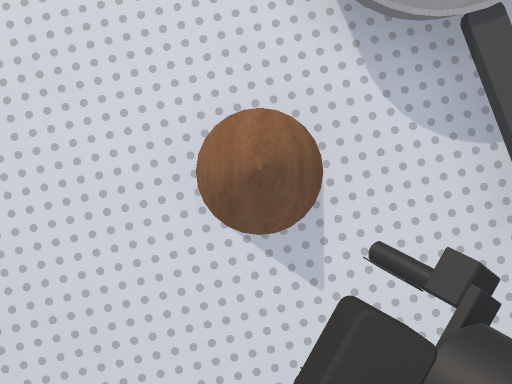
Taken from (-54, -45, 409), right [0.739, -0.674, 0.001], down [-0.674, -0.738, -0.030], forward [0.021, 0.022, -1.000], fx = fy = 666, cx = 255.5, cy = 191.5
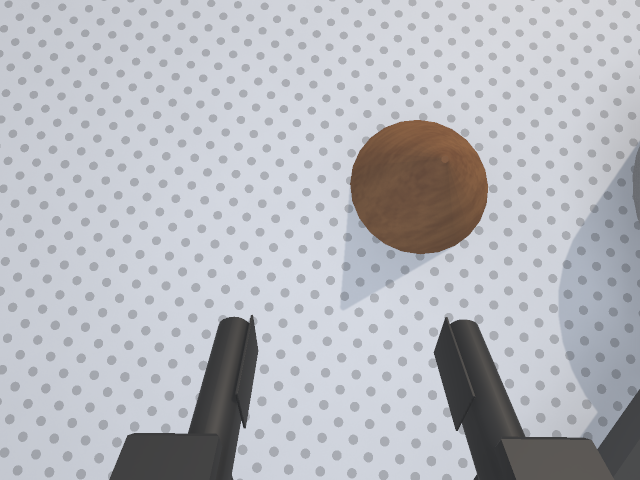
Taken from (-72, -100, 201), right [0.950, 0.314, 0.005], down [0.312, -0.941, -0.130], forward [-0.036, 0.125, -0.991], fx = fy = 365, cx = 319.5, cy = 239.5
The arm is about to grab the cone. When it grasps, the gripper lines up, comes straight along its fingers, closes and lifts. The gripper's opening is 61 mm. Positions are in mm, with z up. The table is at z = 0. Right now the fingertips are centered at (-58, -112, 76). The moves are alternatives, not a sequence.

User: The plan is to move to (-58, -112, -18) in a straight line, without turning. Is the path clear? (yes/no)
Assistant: no

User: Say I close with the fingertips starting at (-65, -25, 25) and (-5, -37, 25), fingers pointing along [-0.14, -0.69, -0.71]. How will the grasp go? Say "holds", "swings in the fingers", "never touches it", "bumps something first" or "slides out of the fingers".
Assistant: slides out of the fingers
